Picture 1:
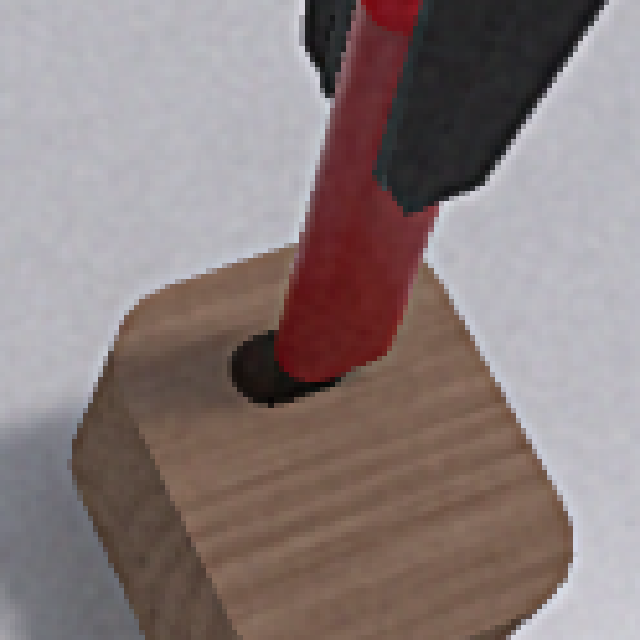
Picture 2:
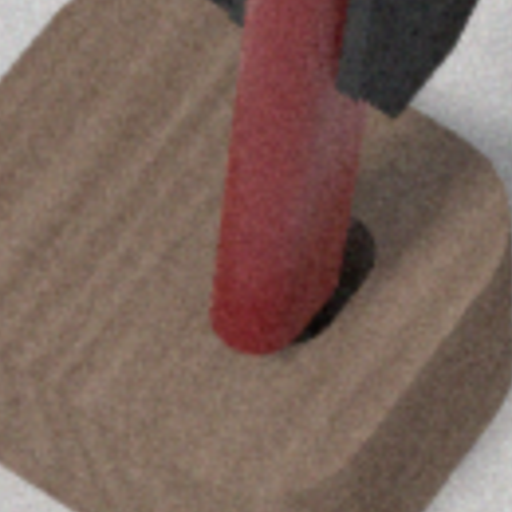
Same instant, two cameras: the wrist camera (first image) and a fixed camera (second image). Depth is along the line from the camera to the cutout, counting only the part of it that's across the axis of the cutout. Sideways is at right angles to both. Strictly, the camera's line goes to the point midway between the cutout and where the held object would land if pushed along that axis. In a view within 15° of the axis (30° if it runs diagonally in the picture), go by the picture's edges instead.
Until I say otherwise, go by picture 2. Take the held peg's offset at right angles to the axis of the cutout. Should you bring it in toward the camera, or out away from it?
Out away from it

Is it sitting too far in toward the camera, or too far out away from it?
Too far in toward the camera

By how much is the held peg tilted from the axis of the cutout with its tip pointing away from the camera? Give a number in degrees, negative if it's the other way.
-1

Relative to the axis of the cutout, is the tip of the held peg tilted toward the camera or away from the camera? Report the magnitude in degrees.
Toward, 1°

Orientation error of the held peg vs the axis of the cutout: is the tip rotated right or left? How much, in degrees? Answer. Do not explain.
Left, 7°

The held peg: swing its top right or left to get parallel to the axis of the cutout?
Left

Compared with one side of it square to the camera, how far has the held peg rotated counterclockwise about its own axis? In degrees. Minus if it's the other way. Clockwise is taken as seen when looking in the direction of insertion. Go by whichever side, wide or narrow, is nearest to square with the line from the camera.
-28

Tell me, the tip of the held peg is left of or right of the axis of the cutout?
Left

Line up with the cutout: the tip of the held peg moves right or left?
Right
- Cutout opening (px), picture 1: (289, 363)
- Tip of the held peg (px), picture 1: (334, 339)
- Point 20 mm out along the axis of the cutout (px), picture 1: (353, 254)
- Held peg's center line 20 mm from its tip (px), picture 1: (370, 217)
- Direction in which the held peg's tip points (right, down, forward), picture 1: [0.05, 0.47, 0.88]
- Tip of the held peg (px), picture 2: (274, 291)
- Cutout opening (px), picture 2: (309, 277)
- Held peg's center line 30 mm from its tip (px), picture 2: (308, 66)
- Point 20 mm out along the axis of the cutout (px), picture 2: (293, 140)
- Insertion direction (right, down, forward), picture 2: [-0.03, 0.47, 0.88]
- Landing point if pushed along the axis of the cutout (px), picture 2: (277, 310)
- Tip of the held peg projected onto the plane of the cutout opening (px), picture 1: (325, 354)

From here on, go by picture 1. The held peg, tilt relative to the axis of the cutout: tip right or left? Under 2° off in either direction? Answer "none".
Right

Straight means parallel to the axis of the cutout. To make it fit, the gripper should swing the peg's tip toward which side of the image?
Left
